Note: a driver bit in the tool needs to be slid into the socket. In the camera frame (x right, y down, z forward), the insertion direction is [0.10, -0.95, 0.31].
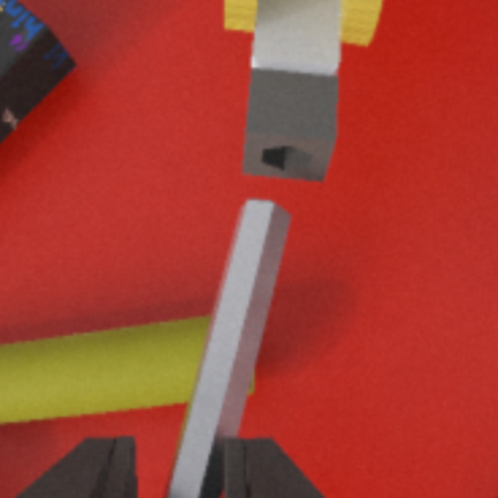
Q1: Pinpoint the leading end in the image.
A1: (266, 209)

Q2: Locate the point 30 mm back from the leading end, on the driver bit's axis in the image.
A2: (202, 456)

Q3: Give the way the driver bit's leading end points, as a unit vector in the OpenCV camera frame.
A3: [0.25, -0.91, 0.33]

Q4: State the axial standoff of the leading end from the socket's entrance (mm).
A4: 6 mm

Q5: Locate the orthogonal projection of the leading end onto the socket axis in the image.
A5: (283, 201)

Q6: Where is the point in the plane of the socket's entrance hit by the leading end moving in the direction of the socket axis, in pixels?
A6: (269, 167)

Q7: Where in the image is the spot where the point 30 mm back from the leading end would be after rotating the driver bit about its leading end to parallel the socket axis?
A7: (243, 464)

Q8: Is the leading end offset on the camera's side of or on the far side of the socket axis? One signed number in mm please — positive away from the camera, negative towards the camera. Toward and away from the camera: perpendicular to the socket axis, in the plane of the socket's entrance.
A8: +3

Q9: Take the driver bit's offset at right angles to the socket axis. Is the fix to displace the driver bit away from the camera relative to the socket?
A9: No

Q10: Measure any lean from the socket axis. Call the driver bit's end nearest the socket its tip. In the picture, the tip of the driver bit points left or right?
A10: right

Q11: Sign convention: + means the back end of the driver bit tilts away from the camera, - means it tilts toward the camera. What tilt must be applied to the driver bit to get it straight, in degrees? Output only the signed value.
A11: +2.2

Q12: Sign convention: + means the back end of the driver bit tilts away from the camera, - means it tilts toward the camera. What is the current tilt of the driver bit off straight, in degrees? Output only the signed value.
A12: -2.2

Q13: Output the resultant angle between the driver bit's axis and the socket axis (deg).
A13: 8.9°
